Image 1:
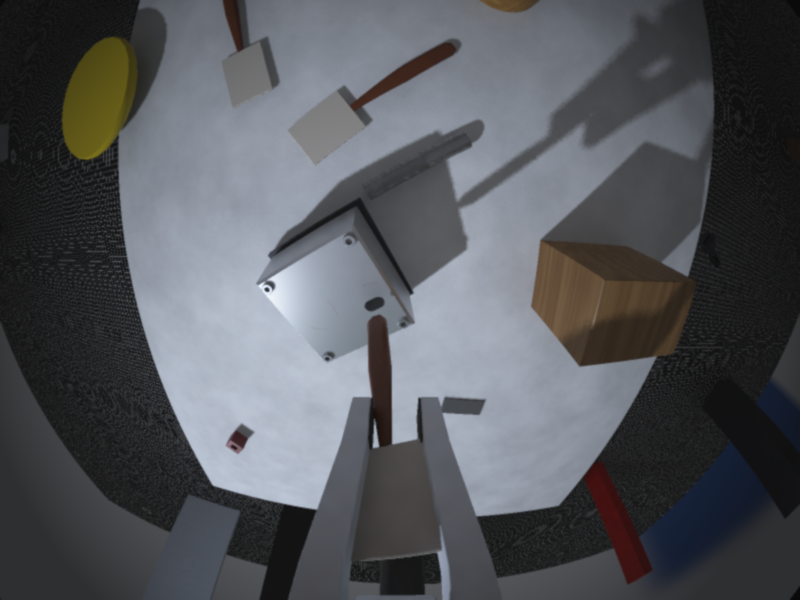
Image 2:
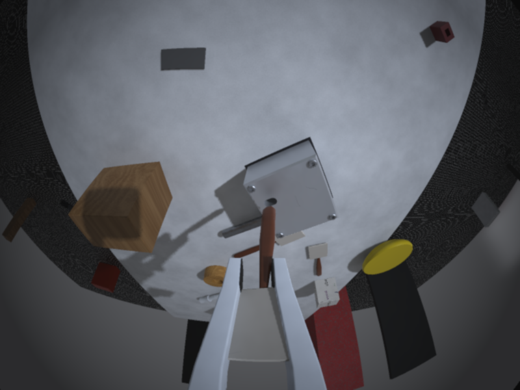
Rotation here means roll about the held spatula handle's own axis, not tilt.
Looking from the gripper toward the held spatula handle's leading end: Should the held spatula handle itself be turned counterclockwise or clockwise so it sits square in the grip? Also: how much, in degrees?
clockwise, 16 deg

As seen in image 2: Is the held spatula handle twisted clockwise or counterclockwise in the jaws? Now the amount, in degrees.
counterclockwise, 16 deg

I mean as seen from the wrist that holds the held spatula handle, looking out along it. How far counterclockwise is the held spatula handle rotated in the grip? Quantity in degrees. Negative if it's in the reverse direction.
16
